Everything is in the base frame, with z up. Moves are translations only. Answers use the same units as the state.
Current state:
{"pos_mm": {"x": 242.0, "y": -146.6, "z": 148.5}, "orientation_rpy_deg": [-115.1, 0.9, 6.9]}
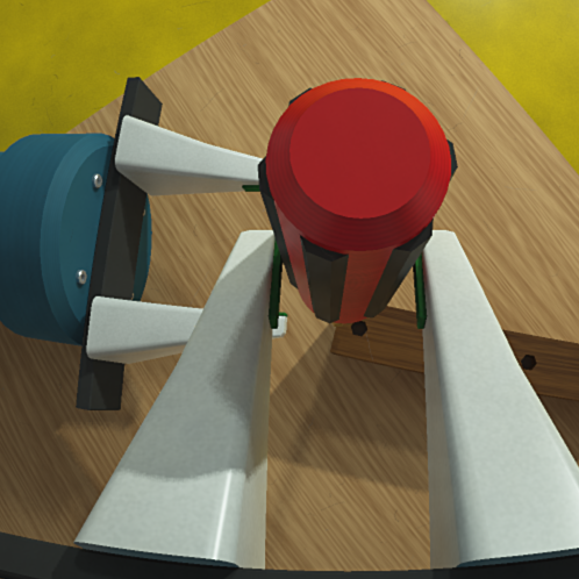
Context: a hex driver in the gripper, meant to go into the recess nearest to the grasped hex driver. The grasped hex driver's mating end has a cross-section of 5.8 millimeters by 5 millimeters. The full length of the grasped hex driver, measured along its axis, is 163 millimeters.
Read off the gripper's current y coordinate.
-146.6
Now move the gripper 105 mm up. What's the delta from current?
{"x": 0.0, "y": 0.0, "z": 105.0}
